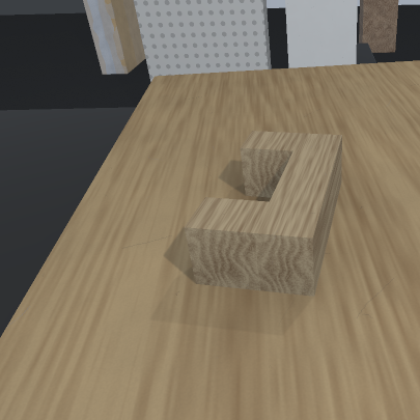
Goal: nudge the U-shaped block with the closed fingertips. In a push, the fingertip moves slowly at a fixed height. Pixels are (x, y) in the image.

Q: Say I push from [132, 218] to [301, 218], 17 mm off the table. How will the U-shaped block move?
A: It slides, and turns counterclockwise by about 40° (seen from above).
